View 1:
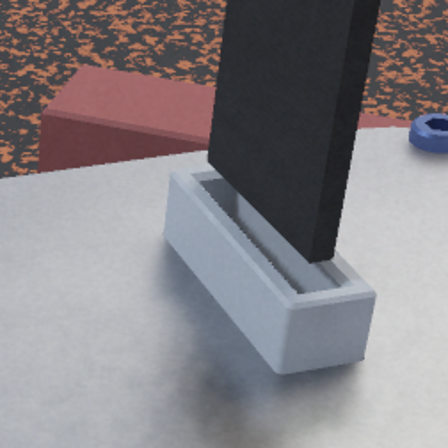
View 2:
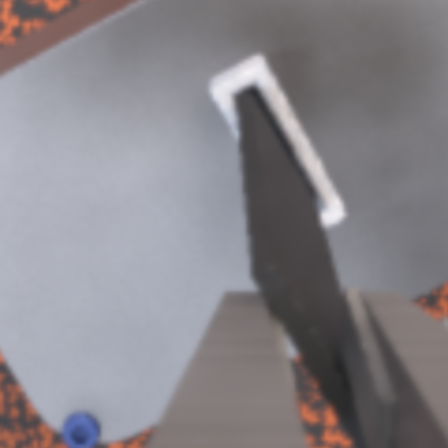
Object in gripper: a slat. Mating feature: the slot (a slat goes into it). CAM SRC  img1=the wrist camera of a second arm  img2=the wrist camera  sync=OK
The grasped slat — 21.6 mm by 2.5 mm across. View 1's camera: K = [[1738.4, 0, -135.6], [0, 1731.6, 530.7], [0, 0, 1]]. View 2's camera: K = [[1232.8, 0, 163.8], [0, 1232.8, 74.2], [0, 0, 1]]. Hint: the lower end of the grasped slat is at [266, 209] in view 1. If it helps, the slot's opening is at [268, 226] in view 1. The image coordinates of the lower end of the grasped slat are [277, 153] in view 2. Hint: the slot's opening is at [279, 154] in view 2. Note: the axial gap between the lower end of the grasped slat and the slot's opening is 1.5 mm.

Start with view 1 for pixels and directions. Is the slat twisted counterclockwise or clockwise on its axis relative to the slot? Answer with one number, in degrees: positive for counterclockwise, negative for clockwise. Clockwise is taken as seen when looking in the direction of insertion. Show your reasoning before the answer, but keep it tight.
Across its tip, its midline runs from [255, 211] to [278, 207]
Matched to the slot, that would run from [254, 211] to [278, 207]
So it's rolled about 2° counterclockwise
Answer: 2

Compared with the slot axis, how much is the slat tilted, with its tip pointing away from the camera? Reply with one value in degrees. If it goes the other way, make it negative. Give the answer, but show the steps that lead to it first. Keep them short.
If it were straight, the slat would be seen about 62° from end-on
It's seen about 62° from end-on
Its back end leans 62 - 62 = 0°
Answer: 0

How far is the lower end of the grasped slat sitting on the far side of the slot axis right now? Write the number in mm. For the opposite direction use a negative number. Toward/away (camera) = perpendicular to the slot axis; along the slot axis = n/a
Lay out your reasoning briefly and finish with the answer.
View 1: tip at [266, 209], slot at [268, 226]
View 2: tip at [277, 153], slot at [279, 154]
Let g be the gap along the axis, d the offset away from view 1's camera, and s the offset to the right in view 1
s ≈ -0.4 mm
In view 1 it looks 1.6 mm out along the axis: 0.88 g + 0.48 d = 1.6
In view 2 it looks -0.3 mm out along the axis: 0.28 g - 0.94 d + 0.21 s = -0.3
Solving: g = 1.5 mm, d = 0.7 mm
Answer: 0.7

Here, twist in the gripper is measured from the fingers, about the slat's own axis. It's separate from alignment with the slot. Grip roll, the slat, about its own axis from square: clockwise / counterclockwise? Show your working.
Across its tip, its midline runs from [255, 211] to [278, 207]
Square in the fingers, that would run from [253, 208] to [280, 211]
So it's rolled about 31° counterclockwise
Answer: counterclockwise
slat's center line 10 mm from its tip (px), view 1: [281, 115]
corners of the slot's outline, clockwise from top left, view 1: [198, 175], [238, 170], [345, 283], [301, 290]
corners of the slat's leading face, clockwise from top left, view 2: [235, 98], [249, 90], [318, 206], [304, 214]
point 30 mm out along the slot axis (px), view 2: [291, 217]
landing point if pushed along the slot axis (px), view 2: [276, 150]
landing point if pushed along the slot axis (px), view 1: [264, 223]
